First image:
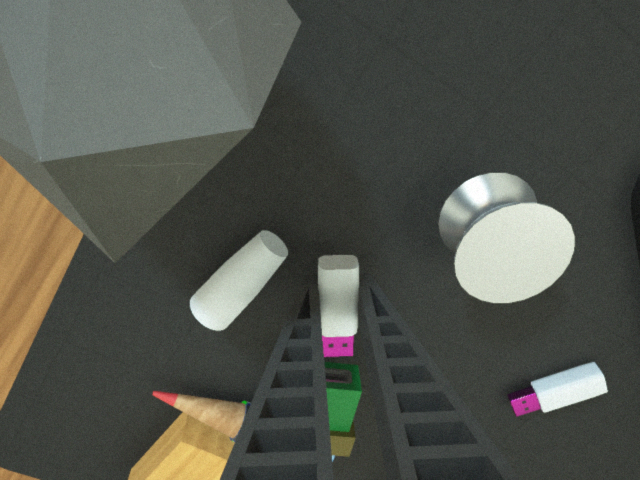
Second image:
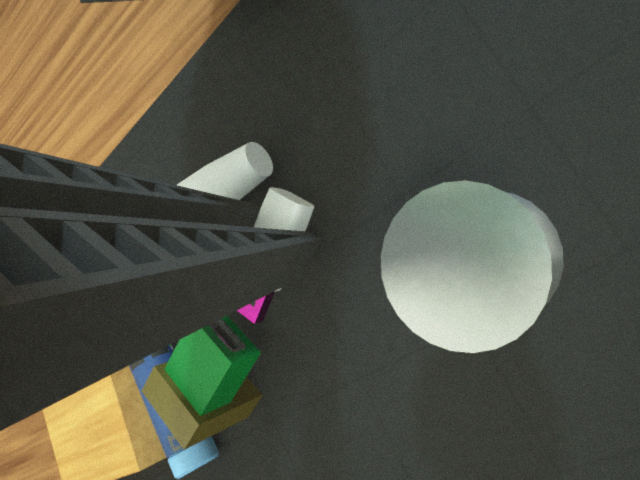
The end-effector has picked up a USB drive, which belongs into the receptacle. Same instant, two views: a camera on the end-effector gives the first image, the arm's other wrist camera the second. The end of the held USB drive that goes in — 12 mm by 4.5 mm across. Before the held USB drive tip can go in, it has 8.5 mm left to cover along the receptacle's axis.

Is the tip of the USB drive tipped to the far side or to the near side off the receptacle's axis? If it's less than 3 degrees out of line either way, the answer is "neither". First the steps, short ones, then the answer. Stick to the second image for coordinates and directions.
Tip at (245, 313)
30 mm back along its center line: (278, 230)
If it were straight, that would be at (287, 239)
The difference has a component of 5.2 px to the far side
At about 1.27 px/mm, that's 5.2 / 1.27 = 4.1 mm
Its tail end leans asin(4.1 / 30) = 8° that way, so its tip points to the near side
Answer: near side
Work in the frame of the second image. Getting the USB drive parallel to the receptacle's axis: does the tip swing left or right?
left
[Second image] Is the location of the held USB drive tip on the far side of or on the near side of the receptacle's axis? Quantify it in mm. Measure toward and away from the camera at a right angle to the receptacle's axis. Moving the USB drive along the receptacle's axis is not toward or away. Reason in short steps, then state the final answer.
The second image: tip at (245, 313), receptacle at (226, 334)
The first image: tip at (337, 352), receptacle at (333, 375)
Let g be the gap along the axis, d the offset away from the second image's camera, and s the offset to the right in the second image
s ≈ 1.9 mm
In the second image it looks 8.7 mm out along the axis: 0.81 g + 0.59 d = 8.7
In the first image it looks -0.9 mm across the axis (right is positive): -0.71 d + 0.7 s = -0.9
Solving: g = 8.5 mm, d = 3.1 mm
Answer: 3.1 mm to the far side
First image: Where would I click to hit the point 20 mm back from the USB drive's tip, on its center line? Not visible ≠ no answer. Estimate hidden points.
(337, 311)
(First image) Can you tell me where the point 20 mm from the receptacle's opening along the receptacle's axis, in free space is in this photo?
(343, 337)
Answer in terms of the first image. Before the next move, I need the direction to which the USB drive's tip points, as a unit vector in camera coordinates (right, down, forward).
[0.01, 0.88, 0.48]
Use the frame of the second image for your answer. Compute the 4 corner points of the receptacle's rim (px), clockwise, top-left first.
(209, 323), (220, 320), (243, 346), (232, 350)
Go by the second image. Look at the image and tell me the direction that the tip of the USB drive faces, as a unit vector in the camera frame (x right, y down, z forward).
[-0.38, 0.89, 0.24]
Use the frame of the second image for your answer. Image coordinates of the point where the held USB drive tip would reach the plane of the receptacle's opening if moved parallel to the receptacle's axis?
(234, 332)
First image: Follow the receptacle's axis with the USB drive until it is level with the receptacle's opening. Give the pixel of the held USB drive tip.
(333, 368)
